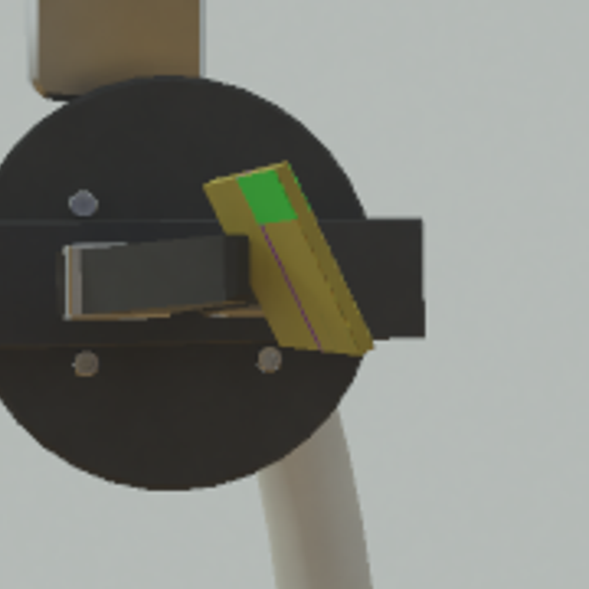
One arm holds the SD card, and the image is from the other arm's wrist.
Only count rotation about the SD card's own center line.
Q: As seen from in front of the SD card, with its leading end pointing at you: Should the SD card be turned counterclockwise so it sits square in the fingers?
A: no
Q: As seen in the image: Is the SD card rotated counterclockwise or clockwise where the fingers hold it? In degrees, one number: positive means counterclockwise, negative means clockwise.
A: 26
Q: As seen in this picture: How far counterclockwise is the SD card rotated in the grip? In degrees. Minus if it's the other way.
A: 26
